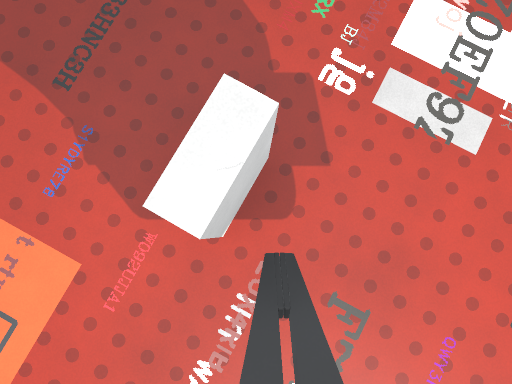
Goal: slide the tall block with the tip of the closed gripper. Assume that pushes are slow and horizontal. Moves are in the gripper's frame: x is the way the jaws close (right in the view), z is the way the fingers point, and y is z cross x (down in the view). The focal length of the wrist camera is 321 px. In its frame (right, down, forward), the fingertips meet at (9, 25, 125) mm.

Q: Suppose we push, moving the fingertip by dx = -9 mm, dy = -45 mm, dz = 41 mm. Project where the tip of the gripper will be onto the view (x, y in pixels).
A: (255, 107)

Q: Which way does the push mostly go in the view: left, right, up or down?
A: up

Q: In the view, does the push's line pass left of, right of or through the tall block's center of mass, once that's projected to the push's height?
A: Right of it

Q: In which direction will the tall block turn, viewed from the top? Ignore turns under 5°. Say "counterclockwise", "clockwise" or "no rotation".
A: counterclockwise
